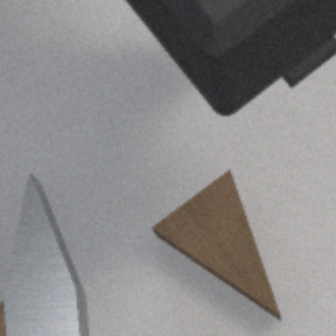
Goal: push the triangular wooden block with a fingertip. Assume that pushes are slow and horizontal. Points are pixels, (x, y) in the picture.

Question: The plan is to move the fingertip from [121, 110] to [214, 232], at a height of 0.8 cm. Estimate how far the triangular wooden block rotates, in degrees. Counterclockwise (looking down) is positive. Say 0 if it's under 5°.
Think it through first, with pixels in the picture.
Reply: In the picture, it goes mostly down.
The center of mass is at [221, 241].
The push's line passes through the center of mass.
Pushing down, through the center of mass, slides it with almost no turn.
Answer: 0
